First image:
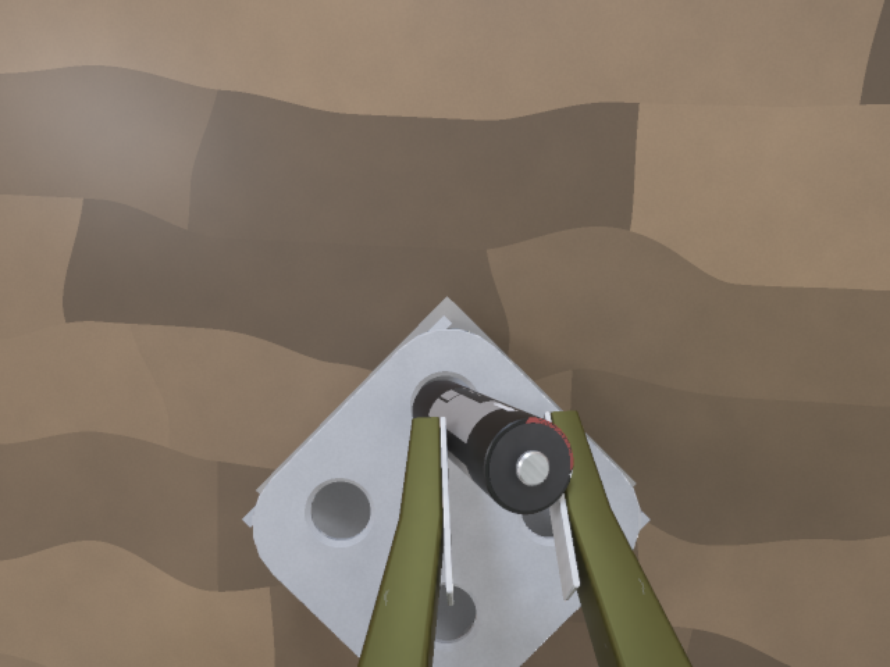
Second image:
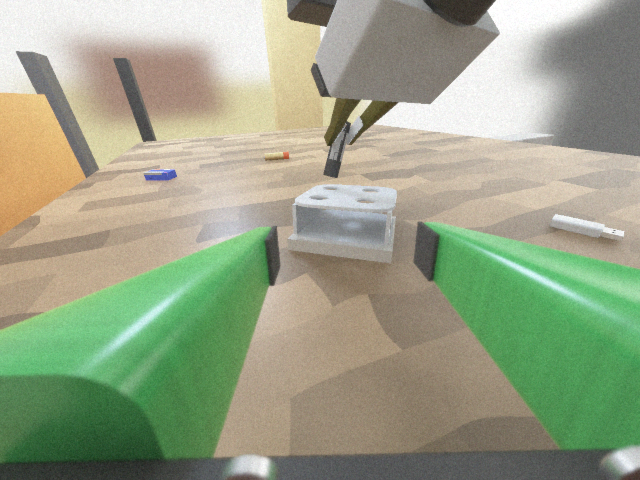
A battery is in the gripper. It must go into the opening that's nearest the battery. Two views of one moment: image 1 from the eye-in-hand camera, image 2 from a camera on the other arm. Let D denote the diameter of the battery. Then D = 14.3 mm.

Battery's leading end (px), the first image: [441, 409]
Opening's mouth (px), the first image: [445, 406]
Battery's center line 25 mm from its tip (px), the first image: [475, 431]
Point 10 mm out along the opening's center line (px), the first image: [445, 413]
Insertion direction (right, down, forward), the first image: [0.00, -0.02, 1.00]
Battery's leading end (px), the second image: [330, 176]
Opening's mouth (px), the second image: [331, 188]
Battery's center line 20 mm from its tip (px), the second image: [335, 155]
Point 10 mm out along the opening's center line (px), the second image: [331, 177]
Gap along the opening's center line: 11 mm
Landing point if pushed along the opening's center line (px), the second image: [330, 188]
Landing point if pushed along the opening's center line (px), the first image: [441, 402]

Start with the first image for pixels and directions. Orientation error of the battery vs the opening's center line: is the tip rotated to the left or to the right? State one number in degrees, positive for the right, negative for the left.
-15

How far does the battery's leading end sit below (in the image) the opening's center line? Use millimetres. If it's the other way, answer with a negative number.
-1

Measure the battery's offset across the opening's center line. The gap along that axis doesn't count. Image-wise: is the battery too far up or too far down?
Too far up

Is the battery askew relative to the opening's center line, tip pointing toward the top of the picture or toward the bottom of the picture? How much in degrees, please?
0°
